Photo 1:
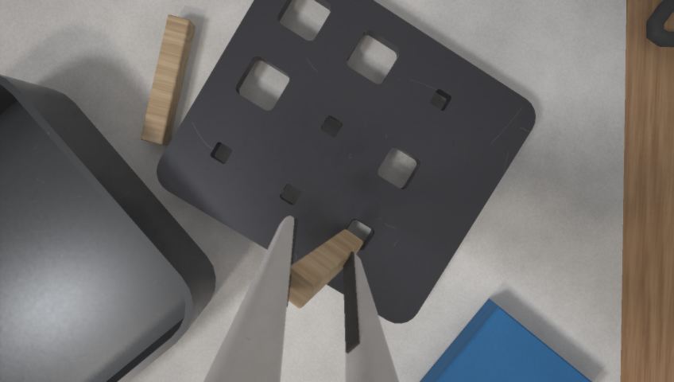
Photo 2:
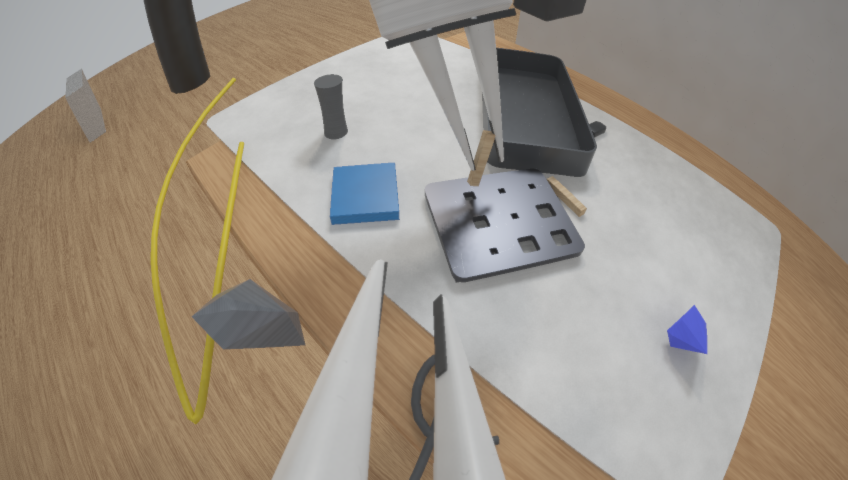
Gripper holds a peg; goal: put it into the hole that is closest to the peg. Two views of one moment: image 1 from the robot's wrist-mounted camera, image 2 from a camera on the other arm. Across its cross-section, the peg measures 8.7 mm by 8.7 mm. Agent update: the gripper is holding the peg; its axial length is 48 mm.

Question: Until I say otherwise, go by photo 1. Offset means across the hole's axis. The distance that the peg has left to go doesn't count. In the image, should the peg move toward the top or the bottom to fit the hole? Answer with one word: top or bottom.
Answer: top
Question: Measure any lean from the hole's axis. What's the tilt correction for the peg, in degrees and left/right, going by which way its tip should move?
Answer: 21° left
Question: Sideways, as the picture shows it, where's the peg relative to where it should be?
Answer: Too far left
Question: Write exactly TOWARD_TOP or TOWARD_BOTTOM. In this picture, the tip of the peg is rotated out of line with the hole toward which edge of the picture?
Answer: TOWARD_TOP
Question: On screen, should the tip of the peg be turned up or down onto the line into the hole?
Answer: down
